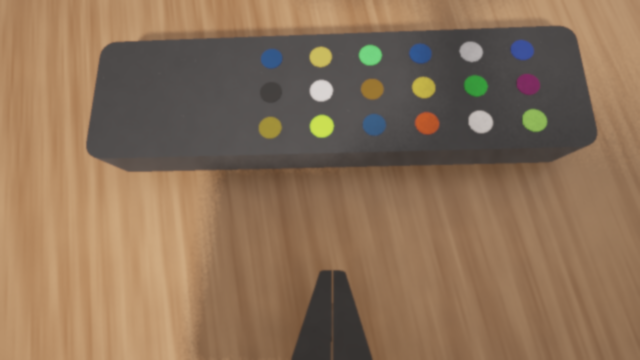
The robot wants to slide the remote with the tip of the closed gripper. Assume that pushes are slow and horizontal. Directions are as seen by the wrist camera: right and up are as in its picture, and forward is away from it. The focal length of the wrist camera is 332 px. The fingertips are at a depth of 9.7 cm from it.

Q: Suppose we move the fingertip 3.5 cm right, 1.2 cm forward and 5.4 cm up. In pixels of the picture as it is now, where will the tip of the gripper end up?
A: (438, 99)

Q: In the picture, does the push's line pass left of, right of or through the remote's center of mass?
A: Right of it

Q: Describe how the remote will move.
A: It slides, and turns counterclockwise by about 15° (seen from above).

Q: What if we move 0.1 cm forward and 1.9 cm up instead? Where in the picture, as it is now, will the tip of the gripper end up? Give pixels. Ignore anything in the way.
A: (332, 210)

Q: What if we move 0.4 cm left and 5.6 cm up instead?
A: (318, 84)
